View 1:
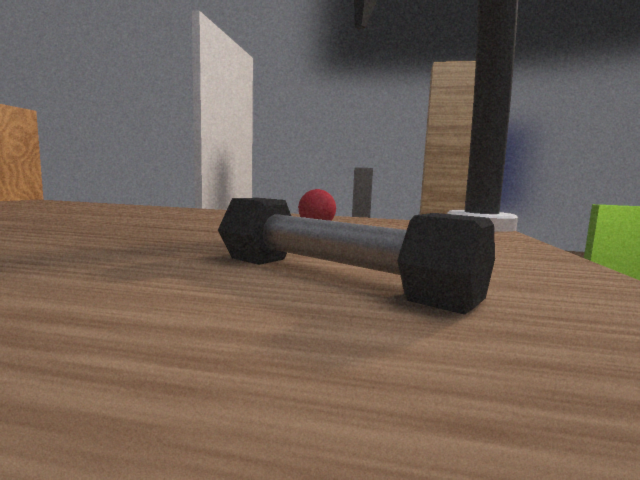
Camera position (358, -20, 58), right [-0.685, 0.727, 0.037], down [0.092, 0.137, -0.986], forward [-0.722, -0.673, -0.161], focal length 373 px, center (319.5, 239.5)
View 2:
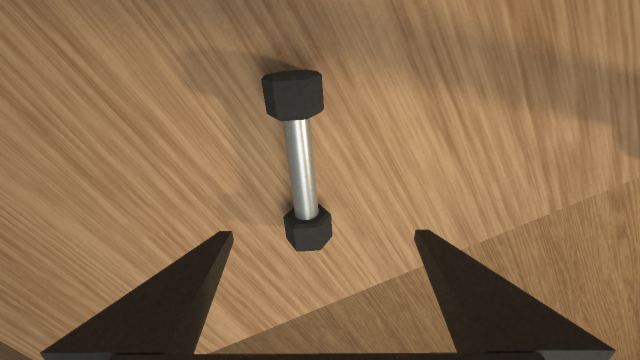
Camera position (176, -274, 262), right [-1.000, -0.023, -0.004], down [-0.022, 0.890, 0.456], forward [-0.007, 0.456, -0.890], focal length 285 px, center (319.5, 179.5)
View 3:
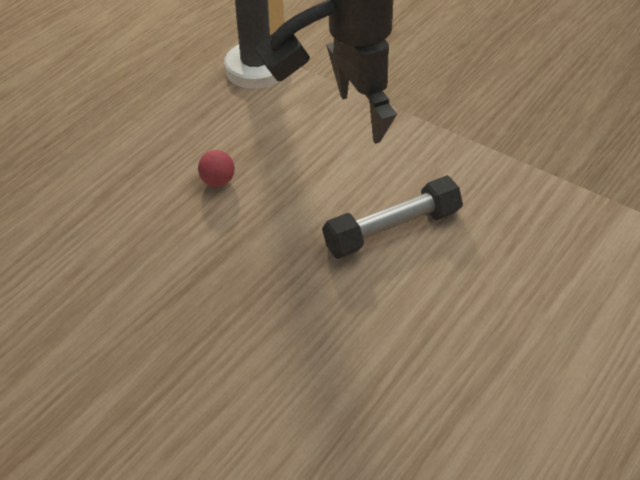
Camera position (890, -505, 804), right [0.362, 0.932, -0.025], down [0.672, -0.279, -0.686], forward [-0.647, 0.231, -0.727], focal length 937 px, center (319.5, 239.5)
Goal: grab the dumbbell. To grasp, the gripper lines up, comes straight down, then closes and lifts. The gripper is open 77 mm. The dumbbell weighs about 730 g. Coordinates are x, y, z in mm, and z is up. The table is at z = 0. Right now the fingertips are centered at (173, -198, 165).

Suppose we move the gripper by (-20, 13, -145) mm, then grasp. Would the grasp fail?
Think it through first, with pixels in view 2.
Open fingertips: (301, 146) and (387, 145)
Their height above the table: 20 mm
Way in: a finger hits the dumbbell at (298, 149).
Answer: Yes

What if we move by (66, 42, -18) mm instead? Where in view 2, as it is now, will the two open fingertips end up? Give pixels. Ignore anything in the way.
(129, 274) and (270, 273)

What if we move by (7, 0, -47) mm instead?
(242, 183) and (377, 182)

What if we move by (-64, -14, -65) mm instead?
(364, 151) and (492, 149)

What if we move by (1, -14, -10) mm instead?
(233, 194) and (411, 192)
